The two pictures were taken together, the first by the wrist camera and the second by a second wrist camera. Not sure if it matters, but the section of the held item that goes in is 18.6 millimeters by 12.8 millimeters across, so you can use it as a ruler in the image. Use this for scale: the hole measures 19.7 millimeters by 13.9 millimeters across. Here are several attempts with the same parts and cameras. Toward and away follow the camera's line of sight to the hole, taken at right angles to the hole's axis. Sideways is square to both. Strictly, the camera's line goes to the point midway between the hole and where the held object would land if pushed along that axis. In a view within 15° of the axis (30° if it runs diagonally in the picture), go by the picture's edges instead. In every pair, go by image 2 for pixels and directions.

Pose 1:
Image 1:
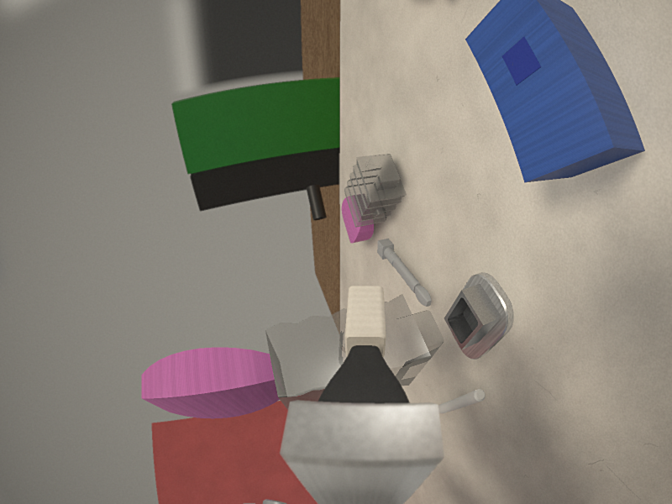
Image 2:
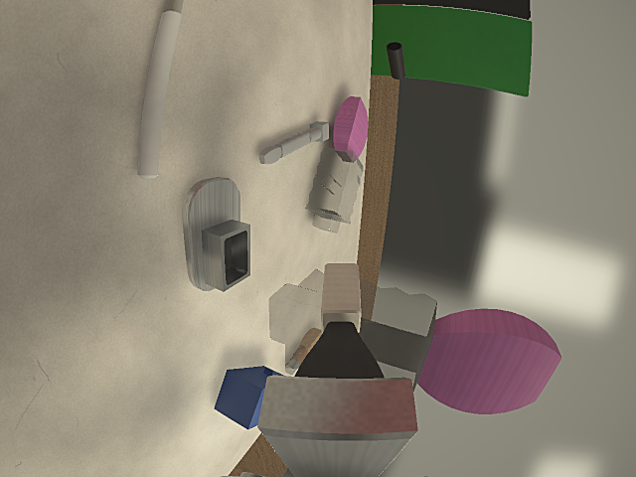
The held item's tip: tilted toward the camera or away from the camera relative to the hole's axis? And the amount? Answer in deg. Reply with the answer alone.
1° toward
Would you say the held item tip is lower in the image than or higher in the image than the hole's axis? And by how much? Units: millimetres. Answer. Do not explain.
13 mm lower

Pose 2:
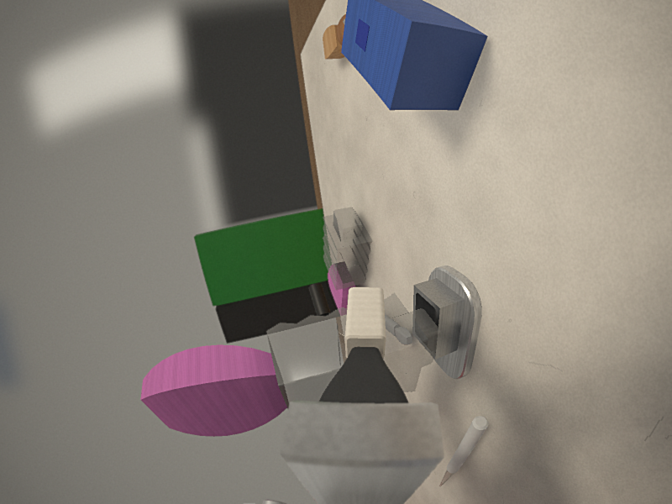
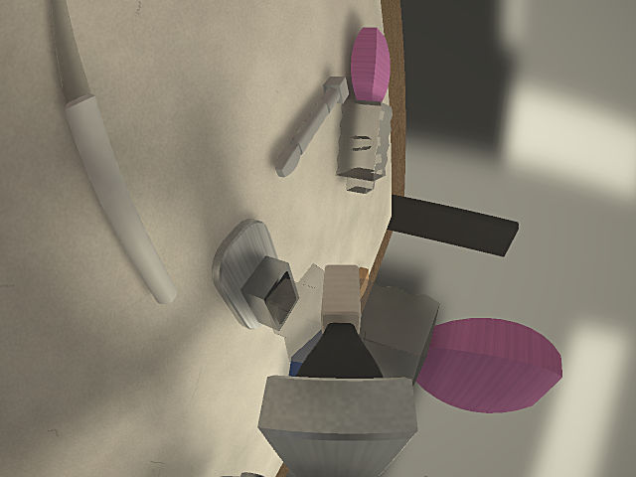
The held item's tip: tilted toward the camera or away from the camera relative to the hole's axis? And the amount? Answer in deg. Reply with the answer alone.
0°
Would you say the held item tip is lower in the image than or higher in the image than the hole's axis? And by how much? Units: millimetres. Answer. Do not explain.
3 mm lower
